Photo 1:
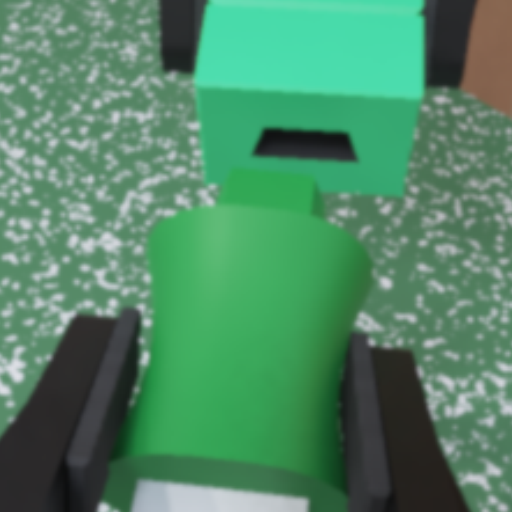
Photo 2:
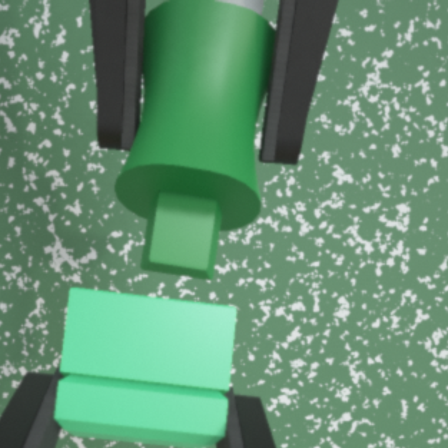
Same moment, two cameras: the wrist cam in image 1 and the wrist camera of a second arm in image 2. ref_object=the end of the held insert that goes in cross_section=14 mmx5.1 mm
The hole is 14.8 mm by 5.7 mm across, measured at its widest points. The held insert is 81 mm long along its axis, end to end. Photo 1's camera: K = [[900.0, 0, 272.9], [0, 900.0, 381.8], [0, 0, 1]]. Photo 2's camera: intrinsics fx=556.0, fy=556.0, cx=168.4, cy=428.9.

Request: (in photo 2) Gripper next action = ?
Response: Tilt the held insert's rear end 2° to the left, pivoting on its tip. Shift the held insert 0.4 cm to the left and 0.1 cm further from the camera. Then slide it straight in.
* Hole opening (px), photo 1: [305, 144]
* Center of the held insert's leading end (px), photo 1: [272, 184]
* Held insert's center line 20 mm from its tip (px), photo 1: [252, 315]
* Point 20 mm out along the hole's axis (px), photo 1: [295, 267]
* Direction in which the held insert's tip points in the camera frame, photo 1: [0.12, -0.87, 0.48]
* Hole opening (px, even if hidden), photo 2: [152, 312]
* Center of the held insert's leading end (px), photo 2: [177, 270]
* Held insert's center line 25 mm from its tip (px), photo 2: [195, 143]
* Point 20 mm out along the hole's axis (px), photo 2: [163, 209]
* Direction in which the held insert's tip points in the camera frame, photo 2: [-0.14, 0.99, -0.08]
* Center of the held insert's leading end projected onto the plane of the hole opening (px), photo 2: [172, 313]
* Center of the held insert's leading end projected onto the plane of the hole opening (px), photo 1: [277, 137]
